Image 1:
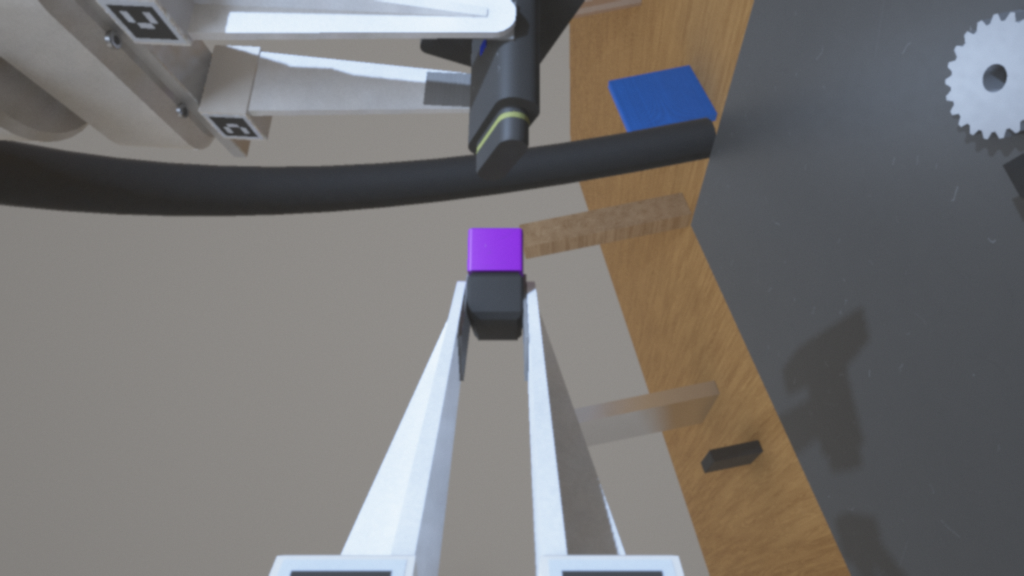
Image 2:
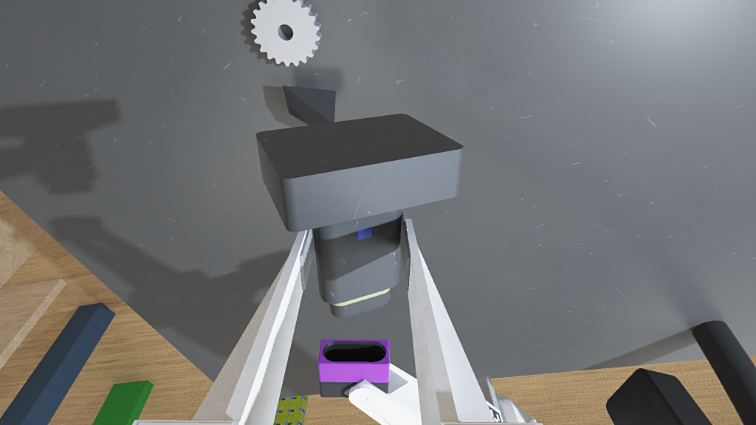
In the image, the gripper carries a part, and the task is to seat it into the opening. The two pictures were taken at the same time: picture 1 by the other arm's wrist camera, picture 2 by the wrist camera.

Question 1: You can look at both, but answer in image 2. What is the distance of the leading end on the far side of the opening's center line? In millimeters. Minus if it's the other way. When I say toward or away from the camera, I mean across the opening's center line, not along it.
1.0
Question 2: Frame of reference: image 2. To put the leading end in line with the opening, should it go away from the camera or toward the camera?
Toward
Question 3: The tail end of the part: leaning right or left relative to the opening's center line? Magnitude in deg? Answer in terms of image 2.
Left, 2 degrees
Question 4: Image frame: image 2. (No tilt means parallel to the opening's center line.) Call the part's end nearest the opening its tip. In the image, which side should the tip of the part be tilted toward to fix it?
Left
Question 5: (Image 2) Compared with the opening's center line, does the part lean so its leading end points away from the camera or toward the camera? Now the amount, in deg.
Toward, 1 degree
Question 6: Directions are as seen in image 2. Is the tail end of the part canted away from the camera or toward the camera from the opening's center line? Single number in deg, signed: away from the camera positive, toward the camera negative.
1
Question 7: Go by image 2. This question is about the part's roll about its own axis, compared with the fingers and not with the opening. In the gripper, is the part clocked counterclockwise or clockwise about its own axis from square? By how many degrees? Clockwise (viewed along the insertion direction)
Counterclockwise, 24 degrees
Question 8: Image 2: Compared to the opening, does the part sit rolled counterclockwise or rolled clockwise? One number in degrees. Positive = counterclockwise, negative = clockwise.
24
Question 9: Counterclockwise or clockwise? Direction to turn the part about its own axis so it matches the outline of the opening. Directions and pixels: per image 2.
Clockwise
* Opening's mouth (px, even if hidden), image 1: (497, 248)
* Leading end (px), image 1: (501, 161)
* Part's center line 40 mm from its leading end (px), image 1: (503, 50)
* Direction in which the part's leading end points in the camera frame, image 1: [-0.01, 0.95, -0.30]
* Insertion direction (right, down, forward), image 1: [0.00, 0.96, -0.28]
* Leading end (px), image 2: (360, 305)
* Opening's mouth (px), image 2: (354, 351)
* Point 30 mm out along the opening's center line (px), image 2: (354, 300)
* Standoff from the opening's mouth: 26.3 mm
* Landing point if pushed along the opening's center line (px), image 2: (360, 349)
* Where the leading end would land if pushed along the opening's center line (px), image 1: (500, 245)
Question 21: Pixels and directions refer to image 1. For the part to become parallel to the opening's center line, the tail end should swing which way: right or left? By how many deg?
Left, 1 degree
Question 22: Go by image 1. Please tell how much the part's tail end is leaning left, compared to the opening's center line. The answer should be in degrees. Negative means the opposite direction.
-1
